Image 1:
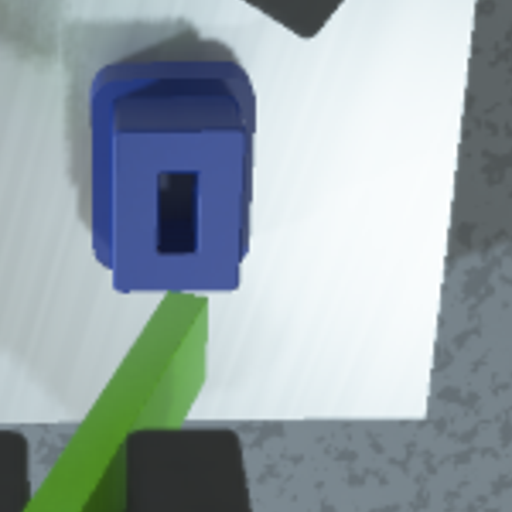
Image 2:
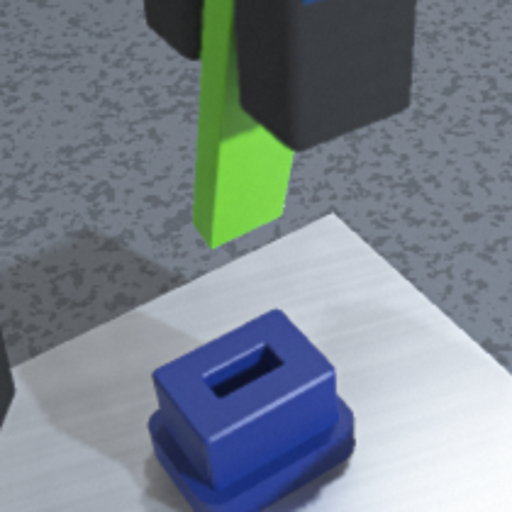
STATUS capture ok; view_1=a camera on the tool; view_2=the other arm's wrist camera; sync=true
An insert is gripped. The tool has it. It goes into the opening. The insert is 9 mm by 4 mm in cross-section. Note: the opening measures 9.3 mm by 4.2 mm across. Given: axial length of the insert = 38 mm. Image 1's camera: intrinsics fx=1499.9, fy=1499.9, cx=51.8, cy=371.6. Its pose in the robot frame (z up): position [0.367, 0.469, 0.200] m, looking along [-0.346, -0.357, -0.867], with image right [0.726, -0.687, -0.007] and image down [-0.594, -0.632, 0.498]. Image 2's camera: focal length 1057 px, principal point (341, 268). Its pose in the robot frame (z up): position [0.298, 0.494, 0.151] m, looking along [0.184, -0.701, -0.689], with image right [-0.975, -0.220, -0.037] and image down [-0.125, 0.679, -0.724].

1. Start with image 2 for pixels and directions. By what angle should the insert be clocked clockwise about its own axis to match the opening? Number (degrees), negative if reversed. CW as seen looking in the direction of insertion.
0
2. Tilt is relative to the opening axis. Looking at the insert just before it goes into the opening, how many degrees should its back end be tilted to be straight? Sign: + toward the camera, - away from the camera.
-18°
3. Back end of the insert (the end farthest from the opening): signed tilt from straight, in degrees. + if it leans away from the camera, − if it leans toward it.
-18°
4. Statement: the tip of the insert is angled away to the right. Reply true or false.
false
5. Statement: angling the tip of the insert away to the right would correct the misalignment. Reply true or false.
true
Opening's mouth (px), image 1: (178, 213)
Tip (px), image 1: (187, 335)
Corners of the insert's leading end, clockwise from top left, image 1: (167, 289), (209, 295), (206, 381), (165, 374)
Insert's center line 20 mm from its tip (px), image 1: (122, 445)
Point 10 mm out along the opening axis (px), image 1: (185, 254)
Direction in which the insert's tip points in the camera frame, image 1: [0.34, -0.47, 0.82]
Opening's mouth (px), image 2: (243, 369)
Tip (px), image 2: (237, 219)
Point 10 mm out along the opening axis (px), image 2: (234, 313)
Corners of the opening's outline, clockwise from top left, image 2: (201, 376), (265, 342), (284, 363), (219, 398)
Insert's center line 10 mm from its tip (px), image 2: (244, 165)
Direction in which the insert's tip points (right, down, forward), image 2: [-0.15, 0.50, 0.86]
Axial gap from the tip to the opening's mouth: 24 mm
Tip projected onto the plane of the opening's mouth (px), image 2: (257, 367)
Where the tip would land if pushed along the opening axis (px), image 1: (171, 228)
